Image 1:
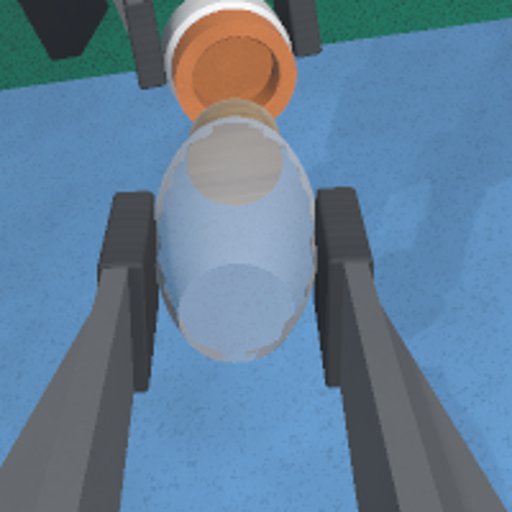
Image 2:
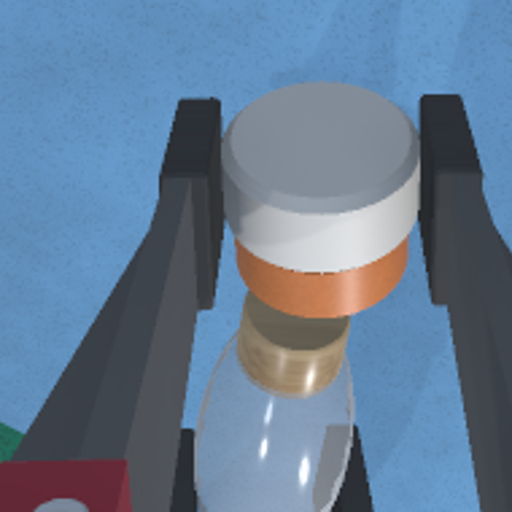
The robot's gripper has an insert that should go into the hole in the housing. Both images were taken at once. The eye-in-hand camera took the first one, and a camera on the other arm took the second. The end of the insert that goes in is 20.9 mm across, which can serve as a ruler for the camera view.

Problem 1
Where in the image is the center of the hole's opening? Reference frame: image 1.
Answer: (236, 79)

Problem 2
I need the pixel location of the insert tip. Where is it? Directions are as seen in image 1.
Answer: (234, 138)

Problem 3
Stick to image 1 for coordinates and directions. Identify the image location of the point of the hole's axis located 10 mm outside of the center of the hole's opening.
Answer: (243, 95)

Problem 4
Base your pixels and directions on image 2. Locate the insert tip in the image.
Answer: (298, 307)

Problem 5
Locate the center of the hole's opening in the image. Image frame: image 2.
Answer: (322, 248)

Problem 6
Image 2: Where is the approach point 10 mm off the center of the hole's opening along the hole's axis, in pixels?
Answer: (322, 290)

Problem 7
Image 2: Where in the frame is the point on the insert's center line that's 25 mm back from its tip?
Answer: (280, 400)

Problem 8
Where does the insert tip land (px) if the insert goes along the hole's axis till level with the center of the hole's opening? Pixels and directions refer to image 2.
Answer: (296, 226)

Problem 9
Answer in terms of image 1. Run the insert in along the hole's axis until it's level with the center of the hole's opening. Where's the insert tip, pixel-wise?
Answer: (221, 102)

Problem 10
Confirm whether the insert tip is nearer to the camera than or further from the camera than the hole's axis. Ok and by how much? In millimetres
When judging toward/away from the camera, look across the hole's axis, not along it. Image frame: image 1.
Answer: 4.4 mm further

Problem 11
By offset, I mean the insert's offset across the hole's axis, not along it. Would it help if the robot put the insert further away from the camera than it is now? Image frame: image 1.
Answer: No

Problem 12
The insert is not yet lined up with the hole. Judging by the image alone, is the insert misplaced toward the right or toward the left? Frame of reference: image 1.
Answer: Toward the left

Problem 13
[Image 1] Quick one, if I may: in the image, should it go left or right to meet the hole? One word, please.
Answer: right

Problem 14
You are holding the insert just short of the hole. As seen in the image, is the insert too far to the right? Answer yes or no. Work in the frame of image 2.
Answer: No
